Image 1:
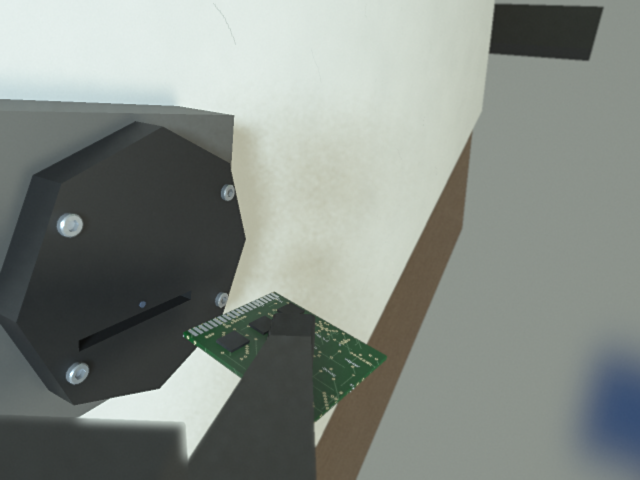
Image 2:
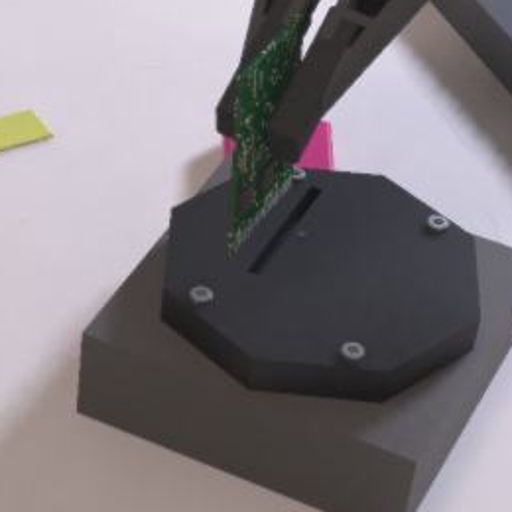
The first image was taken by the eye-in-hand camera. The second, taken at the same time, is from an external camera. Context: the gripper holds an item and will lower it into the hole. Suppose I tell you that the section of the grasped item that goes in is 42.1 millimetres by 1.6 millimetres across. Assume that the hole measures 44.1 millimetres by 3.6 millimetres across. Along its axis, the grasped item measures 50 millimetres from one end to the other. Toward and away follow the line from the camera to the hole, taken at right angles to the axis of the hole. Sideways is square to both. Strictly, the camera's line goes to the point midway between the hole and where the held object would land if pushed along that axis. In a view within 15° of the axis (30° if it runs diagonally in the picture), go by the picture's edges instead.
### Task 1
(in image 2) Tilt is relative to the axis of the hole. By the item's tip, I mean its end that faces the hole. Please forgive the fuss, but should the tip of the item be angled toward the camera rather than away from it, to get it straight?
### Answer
No

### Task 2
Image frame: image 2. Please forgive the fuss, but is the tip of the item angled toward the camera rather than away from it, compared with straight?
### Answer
Yes

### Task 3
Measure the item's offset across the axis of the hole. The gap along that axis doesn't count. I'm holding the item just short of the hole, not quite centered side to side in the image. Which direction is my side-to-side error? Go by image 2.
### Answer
Leftward.

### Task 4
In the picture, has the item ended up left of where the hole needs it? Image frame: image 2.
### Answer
Yes

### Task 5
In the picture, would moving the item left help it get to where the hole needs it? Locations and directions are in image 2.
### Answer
No

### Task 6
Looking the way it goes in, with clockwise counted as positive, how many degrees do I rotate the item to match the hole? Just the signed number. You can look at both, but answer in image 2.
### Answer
+1.7

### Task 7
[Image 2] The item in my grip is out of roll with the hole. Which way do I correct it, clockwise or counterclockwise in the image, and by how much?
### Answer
Clockwise, by 1.7°.

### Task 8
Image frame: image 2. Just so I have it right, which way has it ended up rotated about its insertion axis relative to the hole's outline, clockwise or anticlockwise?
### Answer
Anticlockwise

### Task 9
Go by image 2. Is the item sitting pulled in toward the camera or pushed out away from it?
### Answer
Pulled in toward the camera, 20.8 mm.

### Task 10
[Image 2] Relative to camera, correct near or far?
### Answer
Far

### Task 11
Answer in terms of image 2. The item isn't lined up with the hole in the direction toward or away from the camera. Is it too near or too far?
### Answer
Too near

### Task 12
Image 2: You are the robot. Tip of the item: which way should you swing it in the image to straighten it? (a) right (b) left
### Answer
b
